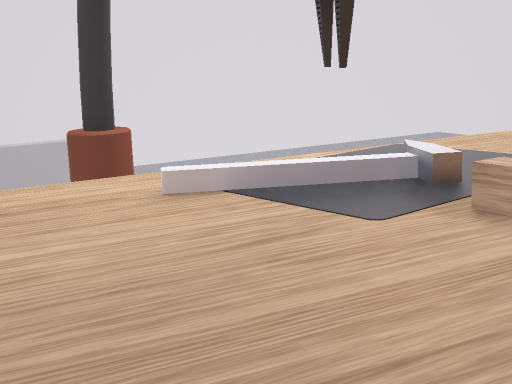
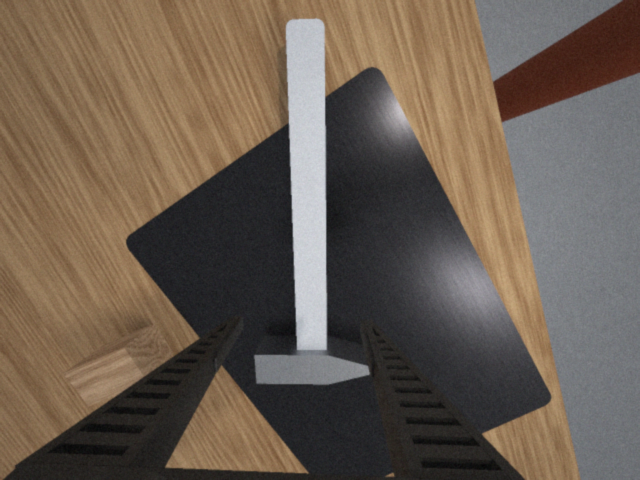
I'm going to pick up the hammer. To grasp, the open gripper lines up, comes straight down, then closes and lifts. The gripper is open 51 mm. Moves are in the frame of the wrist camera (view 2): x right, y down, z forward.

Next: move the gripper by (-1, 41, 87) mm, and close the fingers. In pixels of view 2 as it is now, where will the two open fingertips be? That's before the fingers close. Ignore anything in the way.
(276, 336) and (341, 338)

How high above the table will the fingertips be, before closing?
26 mm

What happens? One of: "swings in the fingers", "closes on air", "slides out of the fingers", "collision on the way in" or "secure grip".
closes on air
